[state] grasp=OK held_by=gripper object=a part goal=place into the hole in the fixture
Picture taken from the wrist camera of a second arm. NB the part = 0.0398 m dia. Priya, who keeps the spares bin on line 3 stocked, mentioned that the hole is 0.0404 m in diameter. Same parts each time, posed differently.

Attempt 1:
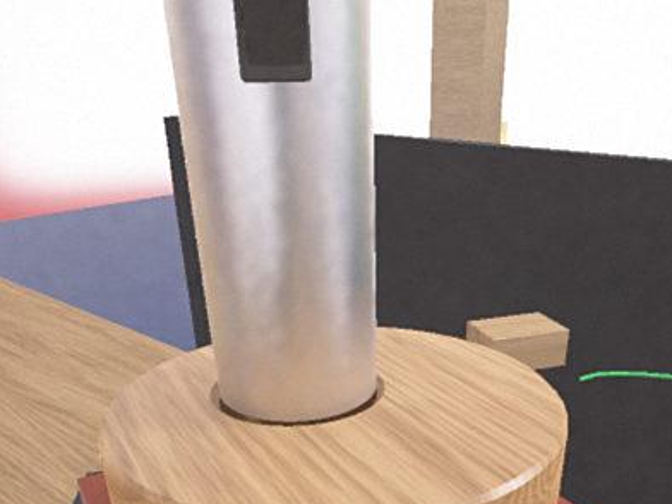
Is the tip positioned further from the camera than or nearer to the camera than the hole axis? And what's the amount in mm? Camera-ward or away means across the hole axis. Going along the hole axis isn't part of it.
0 mm

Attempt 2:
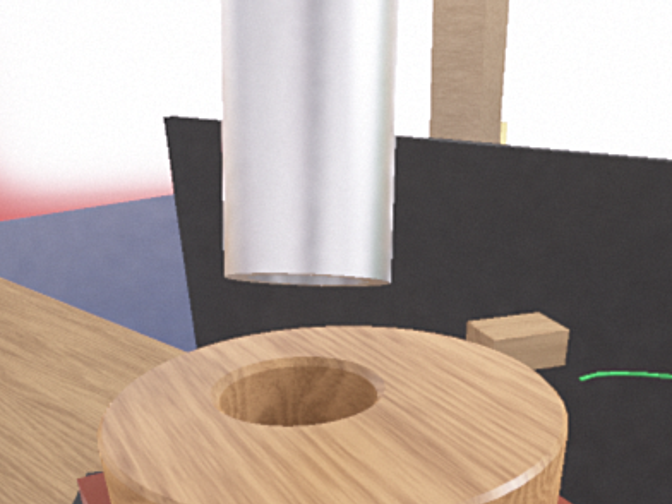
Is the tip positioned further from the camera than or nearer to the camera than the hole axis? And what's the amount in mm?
Further, 5 mm

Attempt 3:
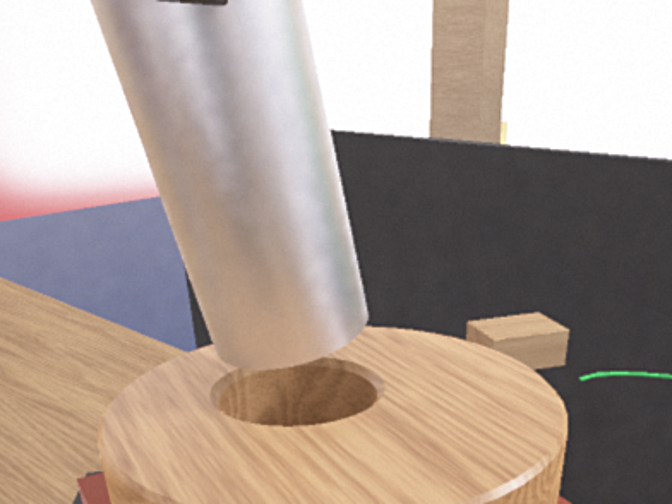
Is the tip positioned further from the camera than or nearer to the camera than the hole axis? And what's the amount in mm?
Further, 8 mm

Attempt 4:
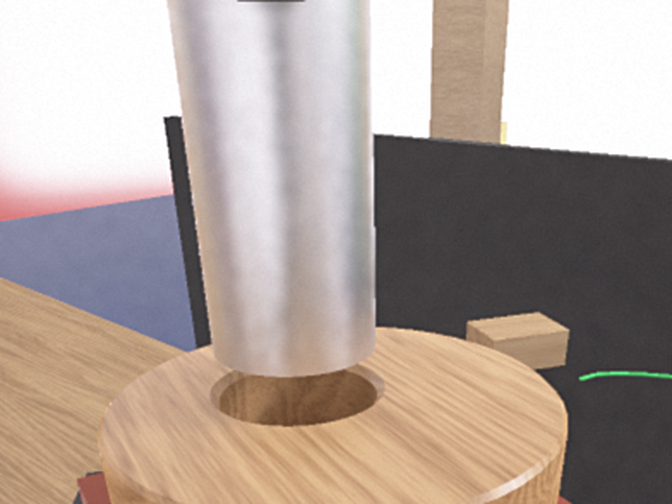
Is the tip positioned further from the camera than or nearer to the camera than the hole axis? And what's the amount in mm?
0 mm

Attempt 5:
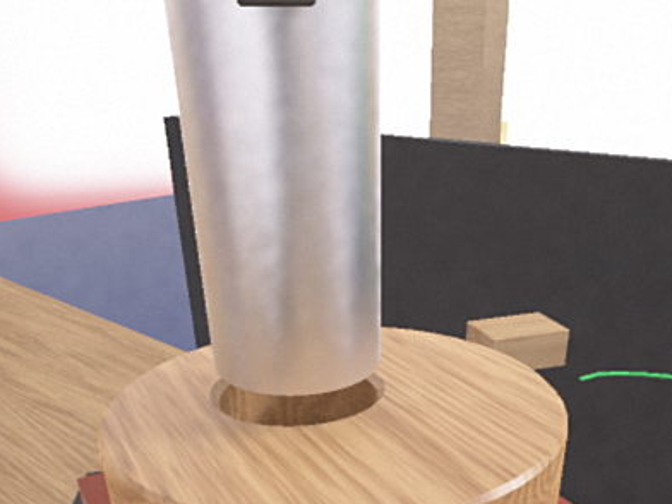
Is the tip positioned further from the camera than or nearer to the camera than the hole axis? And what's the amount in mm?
Nearer, 6 mm

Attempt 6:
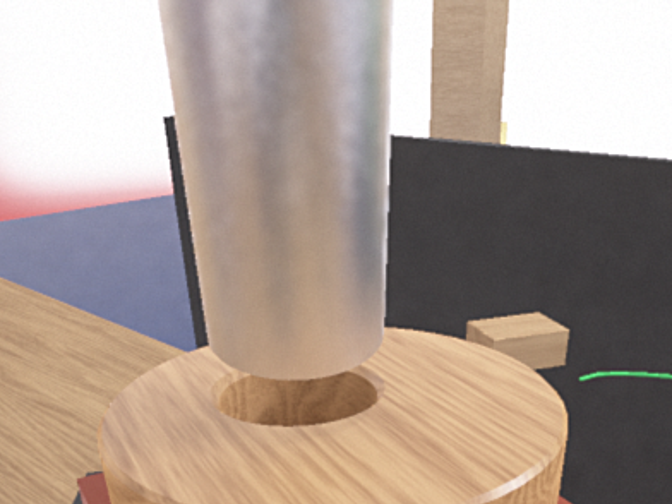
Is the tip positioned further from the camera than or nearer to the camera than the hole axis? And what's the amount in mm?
Nearer, 12 mm

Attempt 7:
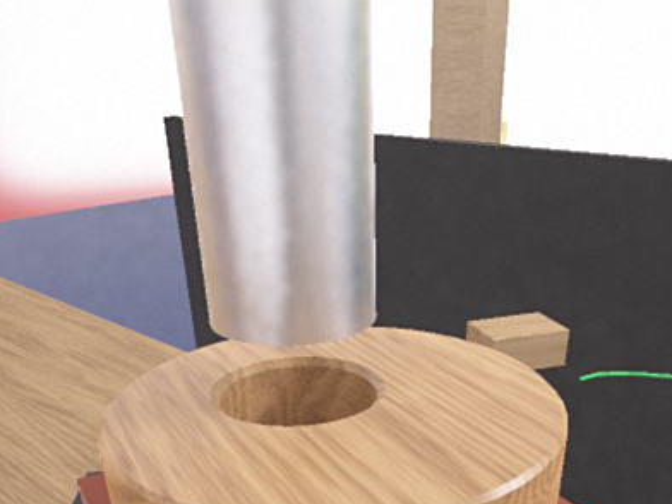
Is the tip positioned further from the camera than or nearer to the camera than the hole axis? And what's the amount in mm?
0 mm

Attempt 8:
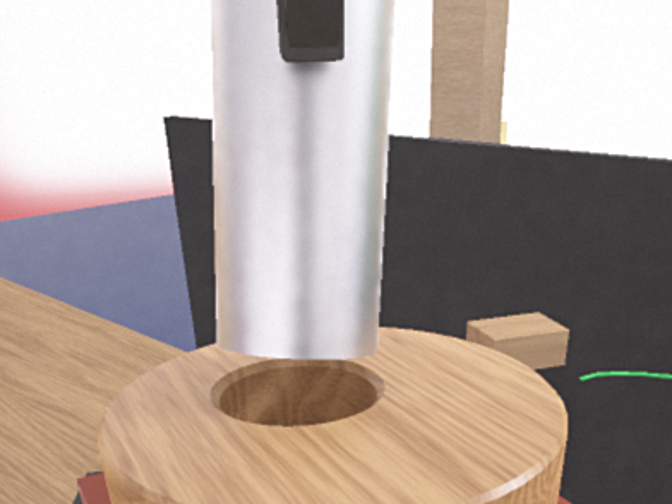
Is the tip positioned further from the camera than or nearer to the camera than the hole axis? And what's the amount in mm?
Further, 3 mm
